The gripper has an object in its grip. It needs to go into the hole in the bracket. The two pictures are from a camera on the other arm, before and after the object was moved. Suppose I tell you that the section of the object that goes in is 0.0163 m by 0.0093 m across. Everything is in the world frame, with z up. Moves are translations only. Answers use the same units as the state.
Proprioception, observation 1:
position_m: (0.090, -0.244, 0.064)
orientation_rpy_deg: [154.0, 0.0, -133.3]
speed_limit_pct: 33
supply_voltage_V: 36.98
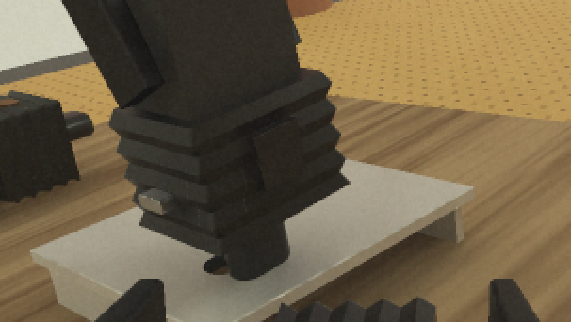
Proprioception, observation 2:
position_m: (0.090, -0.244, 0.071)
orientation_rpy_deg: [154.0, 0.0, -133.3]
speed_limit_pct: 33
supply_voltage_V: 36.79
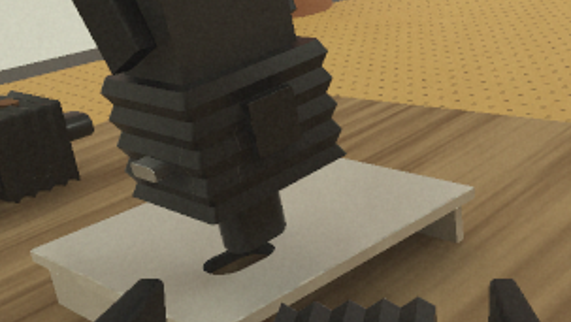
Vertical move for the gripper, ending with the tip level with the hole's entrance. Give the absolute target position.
(0.090, -0.244, 0.063)
